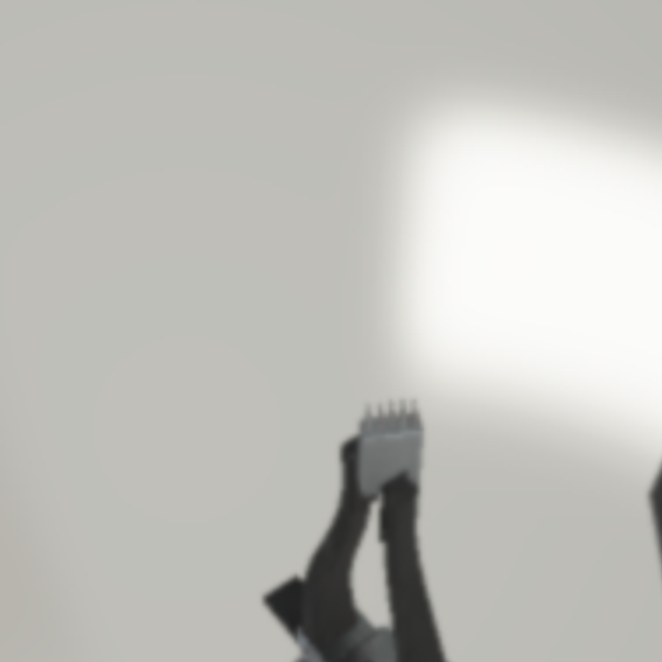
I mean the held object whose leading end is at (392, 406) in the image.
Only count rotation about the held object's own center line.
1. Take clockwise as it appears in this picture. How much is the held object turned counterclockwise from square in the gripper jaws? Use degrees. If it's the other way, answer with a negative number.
-30

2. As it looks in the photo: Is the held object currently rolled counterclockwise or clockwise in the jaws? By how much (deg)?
clockwise, 30 degrees

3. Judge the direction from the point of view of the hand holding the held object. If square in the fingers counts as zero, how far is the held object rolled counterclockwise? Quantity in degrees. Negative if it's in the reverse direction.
30
